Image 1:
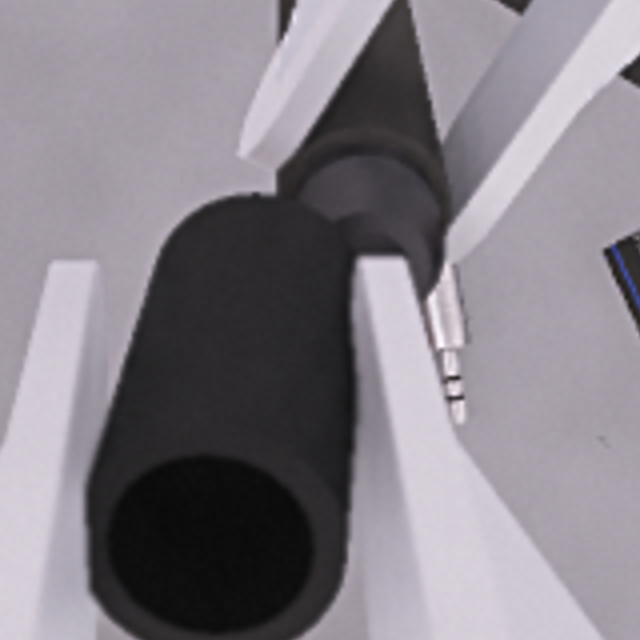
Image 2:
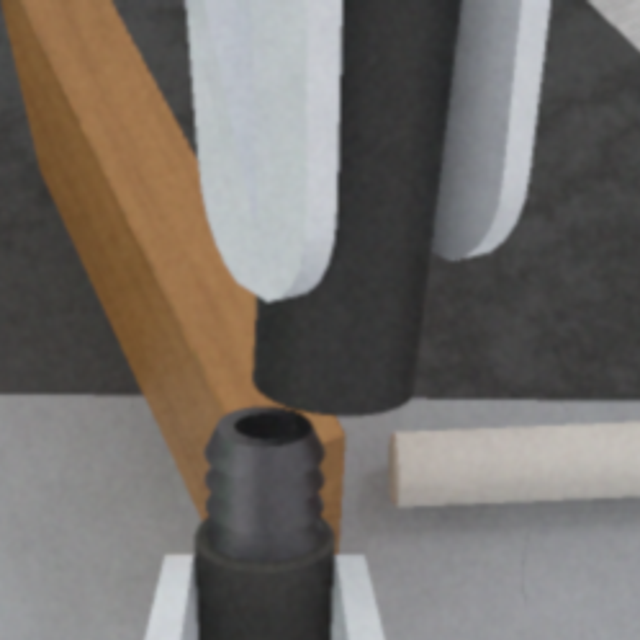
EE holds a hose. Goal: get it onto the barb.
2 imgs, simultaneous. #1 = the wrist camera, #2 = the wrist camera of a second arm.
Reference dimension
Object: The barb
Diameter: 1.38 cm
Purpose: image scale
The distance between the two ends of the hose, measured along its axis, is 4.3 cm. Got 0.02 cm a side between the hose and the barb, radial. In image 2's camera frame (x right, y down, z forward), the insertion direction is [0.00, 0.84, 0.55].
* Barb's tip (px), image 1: (369, 268)
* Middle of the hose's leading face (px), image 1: (258, 292)
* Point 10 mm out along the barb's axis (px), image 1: (374, 314)
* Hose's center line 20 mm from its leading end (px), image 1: (239, 395)
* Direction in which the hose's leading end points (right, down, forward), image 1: [0.07, -0.43, 0.90]
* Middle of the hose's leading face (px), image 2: (333, 386)
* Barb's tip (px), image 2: (264, 426)
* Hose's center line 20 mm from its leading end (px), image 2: (348, 206)
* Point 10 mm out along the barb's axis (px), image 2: (264, 339)
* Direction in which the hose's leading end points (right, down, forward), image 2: [-0.05, 0.85, 0.52]
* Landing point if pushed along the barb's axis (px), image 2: (332, 404)
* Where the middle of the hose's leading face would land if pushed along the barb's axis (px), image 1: (259, 281)

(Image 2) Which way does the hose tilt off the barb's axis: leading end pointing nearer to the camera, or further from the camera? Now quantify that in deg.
2.2 degrees nearer

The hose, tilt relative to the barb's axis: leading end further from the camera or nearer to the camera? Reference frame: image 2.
Nearer

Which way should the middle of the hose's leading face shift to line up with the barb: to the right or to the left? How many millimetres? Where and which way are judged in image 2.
7.7 mm left

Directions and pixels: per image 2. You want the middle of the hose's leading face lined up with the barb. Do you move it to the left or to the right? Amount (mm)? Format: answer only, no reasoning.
7.7 mm left

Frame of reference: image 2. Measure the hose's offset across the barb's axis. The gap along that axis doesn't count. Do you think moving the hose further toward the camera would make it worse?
No

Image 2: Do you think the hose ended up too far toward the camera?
No
